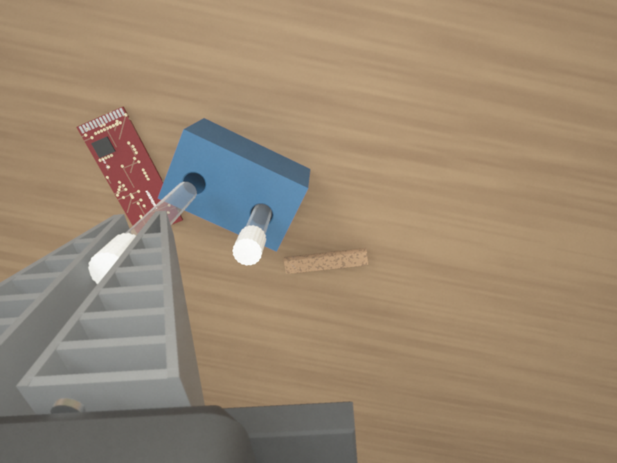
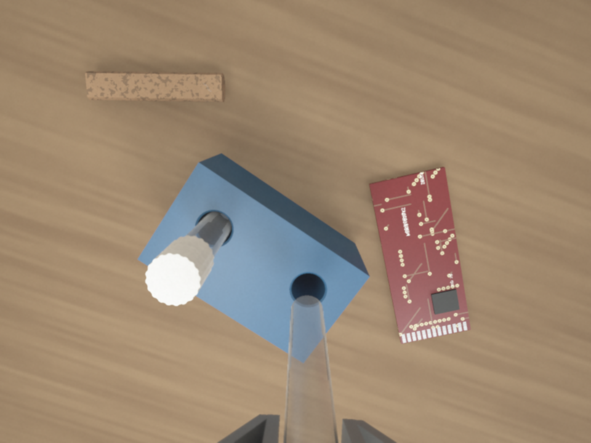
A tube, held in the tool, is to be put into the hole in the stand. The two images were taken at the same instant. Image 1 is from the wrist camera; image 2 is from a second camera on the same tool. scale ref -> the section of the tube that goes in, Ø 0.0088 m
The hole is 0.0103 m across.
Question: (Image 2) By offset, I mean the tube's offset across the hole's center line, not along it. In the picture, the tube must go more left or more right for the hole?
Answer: More right
